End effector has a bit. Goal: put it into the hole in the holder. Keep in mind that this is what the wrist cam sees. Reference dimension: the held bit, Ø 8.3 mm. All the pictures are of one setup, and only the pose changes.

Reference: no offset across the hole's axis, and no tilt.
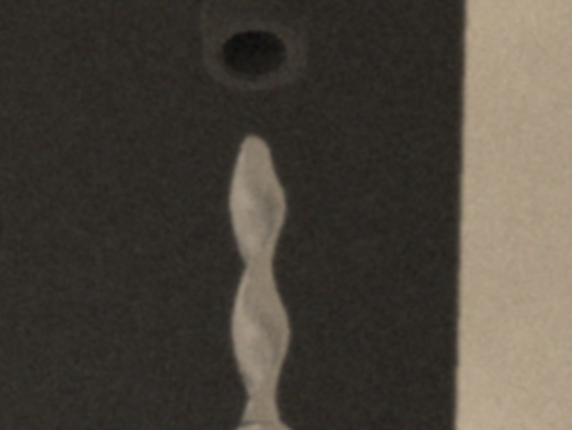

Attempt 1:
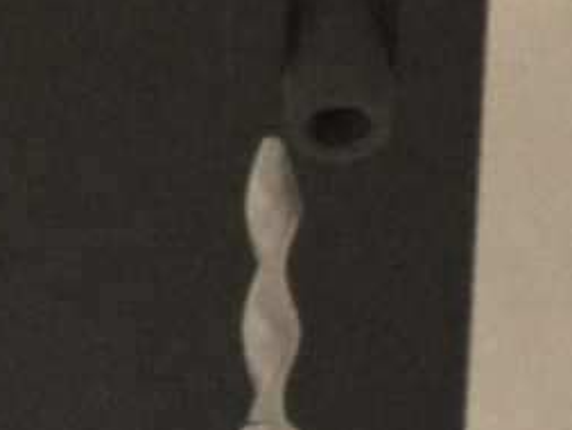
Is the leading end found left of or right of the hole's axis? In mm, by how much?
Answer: left, 10.1 mm

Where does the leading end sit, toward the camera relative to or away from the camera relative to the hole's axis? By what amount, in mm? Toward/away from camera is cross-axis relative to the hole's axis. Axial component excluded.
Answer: toward, 1.3 mm

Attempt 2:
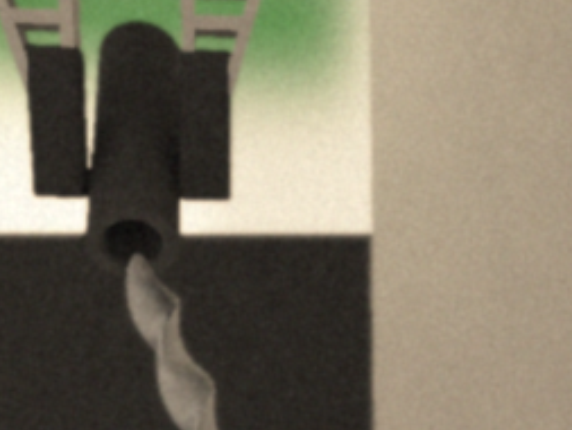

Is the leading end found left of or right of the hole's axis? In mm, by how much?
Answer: right, 1.7 mm

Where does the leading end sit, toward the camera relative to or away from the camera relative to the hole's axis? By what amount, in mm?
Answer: away, 0.7 mm

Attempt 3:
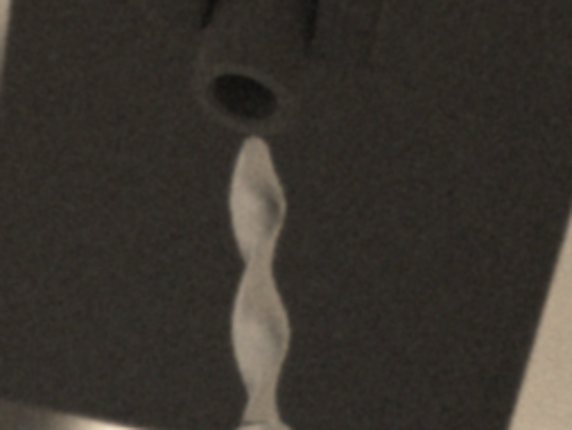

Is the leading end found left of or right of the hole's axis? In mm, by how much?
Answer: right, 4.2 mm

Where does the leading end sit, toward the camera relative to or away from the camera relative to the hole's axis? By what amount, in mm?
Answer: away, 3.1 mm

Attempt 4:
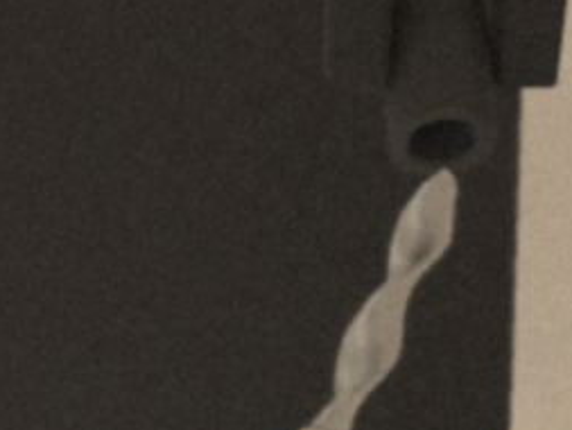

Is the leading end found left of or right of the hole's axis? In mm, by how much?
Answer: left, 0.2 mm

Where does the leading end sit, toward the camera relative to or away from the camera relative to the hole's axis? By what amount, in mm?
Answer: away, 2.3 mm

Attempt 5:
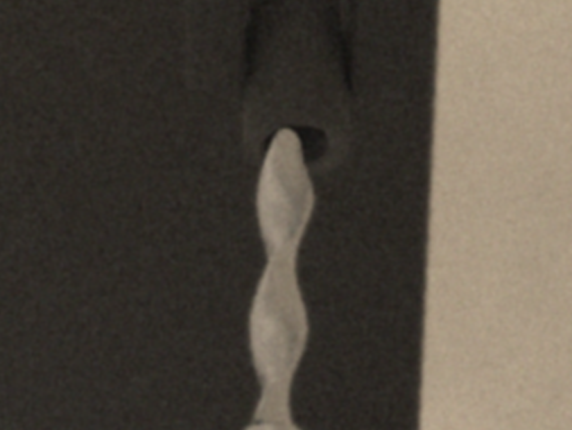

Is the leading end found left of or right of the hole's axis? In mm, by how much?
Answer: left, 1.3 mm

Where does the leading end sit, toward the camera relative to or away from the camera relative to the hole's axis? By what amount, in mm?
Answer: toward, 6.5 mm

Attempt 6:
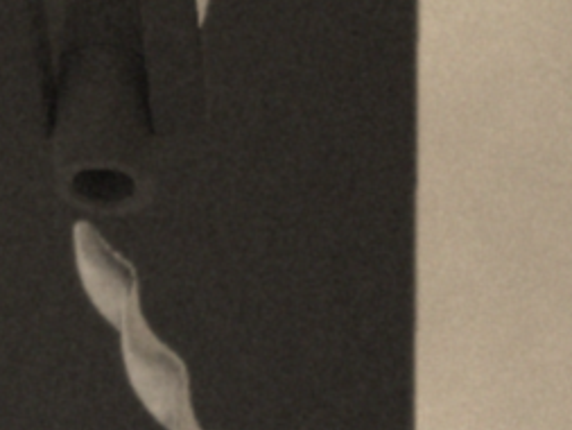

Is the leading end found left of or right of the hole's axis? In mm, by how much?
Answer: left, 2.3 mm
